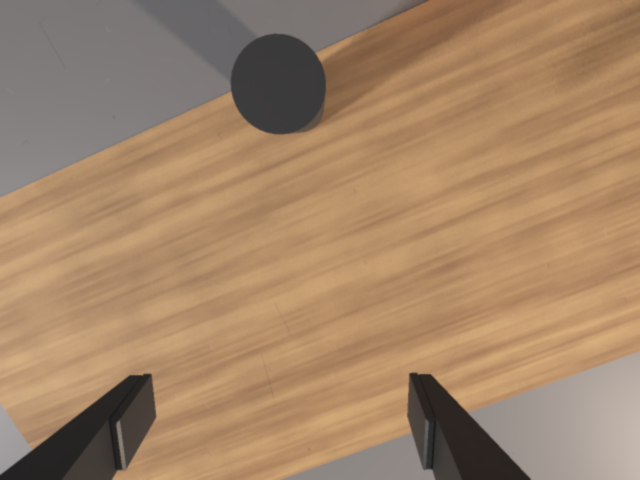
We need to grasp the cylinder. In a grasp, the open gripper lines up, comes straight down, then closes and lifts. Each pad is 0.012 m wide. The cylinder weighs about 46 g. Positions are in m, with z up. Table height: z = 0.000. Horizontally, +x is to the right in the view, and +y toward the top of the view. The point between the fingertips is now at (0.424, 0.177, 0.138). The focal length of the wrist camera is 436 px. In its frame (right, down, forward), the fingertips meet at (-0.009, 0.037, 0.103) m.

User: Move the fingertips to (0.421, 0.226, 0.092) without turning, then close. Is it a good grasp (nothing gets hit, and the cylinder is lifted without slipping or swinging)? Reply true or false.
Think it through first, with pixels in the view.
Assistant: Open fingertips: (184, 170) and (377, 169)
Their height above the table: 0.092 m
Way in: clear.
Between the pads: nothing. They close 0.005 m to the side of it.
Answer: false

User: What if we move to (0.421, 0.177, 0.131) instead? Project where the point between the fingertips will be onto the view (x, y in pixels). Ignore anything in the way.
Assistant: (269, 378)
